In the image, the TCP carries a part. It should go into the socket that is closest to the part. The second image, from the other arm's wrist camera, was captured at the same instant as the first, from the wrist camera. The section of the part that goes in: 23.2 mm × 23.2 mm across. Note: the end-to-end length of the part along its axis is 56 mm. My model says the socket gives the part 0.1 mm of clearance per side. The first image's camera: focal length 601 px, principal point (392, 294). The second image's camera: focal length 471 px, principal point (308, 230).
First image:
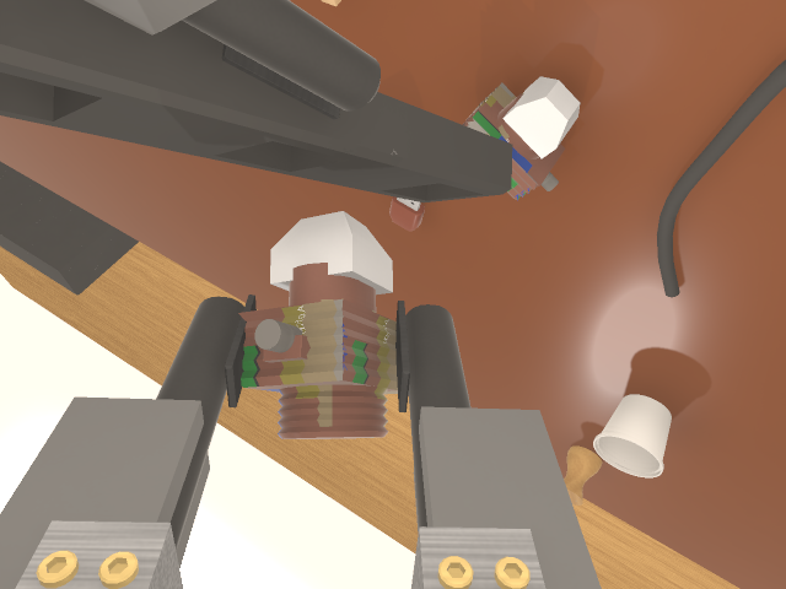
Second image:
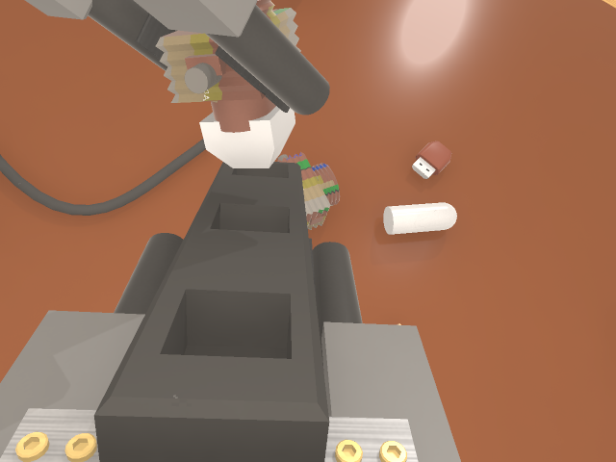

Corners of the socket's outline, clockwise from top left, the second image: (220, 202), (289, 207), (289, 233), (209, 228)
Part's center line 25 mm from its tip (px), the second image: (243, 86)
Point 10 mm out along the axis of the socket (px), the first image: (281, 199)
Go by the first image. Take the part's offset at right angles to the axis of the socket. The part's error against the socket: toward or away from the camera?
Away
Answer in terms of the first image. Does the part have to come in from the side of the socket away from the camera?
Yes
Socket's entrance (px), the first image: (282, 158)
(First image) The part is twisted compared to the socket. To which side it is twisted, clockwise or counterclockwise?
Clockwise
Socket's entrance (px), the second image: (252, 217)
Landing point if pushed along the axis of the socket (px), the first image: (335, 170)
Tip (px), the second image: (257, 160)
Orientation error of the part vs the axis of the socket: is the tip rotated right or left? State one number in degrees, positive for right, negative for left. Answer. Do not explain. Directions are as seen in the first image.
-1
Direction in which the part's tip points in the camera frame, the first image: [-0.02, -0.97, 0.24]
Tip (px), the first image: (333, 223)
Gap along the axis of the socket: 14.0 mm
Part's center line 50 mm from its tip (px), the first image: (333, 415)
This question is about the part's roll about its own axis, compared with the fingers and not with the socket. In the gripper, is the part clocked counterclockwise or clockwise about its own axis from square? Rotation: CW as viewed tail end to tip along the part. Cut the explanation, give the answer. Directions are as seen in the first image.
Counterclockwise
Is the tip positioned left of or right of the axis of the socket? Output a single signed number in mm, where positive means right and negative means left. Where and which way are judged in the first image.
13.3
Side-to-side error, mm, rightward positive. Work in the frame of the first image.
13.3 mm
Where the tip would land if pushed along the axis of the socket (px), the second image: (255, 199)
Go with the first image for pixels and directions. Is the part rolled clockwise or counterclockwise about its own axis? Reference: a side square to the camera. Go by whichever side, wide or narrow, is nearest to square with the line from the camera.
Counterclockwise
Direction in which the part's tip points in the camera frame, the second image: [0.12, 0.85, 0.52]
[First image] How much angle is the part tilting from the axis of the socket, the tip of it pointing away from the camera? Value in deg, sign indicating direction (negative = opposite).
15
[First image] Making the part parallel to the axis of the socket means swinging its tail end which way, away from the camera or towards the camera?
Away
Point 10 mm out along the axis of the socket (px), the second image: (253, 186)
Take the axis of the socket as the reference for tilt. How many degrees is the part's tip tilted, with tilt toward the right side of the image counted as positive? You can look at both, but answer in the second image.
12°
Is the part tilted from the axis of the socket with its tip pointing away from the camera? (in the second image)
Yes
